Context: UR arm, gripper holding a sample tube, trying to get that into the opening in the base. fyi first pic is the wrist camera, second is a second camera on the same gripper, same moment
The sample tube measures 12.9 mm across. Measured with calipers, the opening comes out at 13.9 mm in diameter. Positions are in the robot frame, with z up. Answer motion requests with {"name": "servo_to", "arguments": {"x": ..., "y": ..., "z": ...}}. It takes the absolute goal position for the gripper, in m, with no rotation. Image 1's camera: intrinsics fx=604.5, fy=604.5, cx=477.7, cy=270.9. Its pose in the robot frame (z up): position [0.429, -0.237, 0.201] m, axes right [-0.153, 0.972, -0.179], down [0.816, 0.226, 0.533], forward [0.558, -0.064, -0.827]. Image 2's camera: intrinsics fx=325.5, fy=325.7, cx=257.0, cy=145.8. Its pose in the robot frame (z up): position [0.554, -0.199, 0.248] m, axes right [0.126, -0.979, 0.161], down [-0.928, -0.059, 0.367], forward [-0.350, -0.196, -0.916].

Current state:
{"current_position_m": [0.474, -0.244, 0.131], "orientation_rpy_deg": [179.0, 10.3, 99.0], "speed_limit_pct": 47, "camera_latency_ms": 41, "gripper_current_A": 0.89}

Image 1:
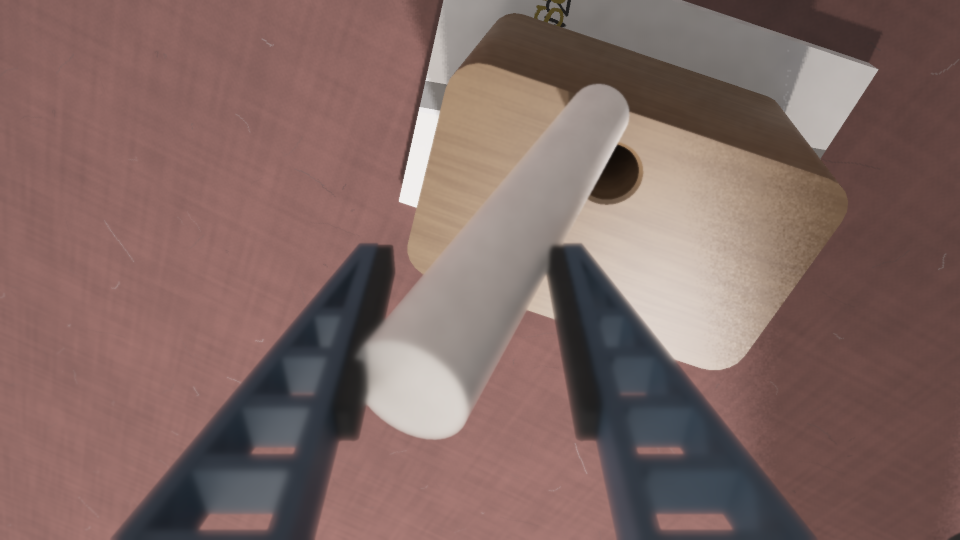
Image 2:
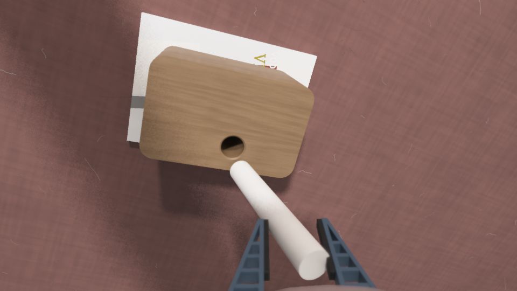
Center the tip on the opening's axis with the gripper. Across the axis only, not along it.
{"name": "servo_to", "arguments": {"x": 0.488, "y": -0.238, "z": 0.131}}
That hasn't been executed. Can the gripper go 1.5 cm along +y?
{"name": "servo_to", "arguments": {"x": 0.474, "y": -0.229, "z": 0.131}}
